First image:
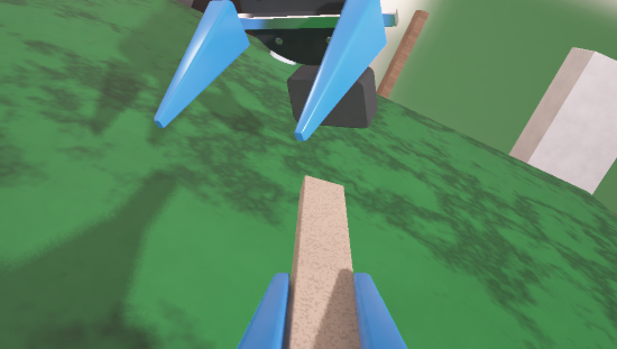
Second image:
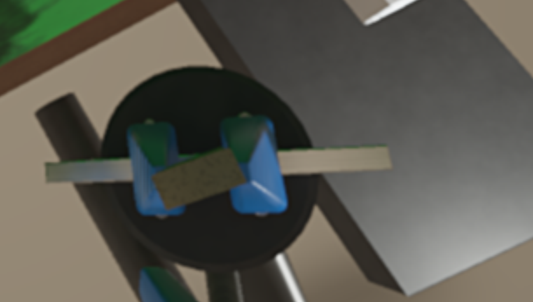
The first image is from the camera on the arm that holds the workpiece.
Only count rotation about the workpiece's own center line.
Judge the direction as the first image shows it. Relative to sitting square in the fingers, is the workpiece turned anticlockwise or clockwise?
Clockwise
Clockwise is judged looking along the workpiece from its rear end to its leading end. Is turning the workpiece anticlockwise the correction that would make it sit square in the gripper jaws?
Yes
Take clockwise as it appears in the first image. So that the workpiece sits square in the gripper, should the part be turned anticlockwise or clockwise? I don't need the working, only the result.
Anticlockwise
